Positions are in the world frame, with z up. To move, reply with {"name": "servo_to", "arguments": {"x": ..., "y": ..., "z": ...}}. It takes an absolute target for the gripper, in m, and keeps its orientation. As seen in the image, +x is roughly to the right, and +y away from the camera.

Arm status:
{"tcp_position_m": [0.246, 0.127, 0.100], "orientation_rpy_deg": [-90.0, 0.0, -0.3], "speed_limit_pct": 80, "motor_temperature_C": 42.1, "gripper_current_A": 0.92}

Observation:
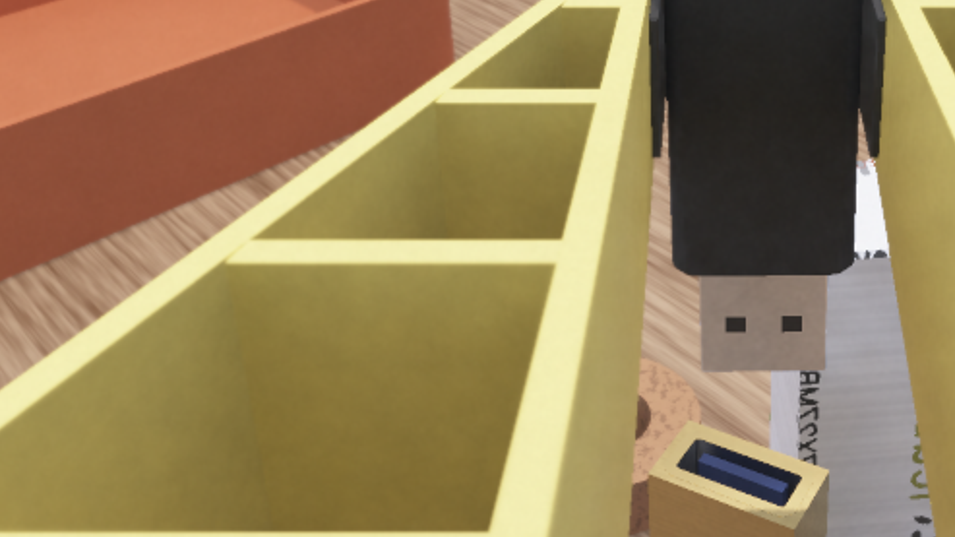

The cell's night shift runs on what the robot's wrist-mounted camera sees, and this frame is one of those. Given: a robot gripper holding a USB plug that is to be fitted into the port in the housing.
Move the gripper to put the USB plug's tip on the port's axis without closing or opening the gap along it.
{"name": "servo_to", "arguments": {"x": 0.244, "y": 0.127, "z": 0.100}}
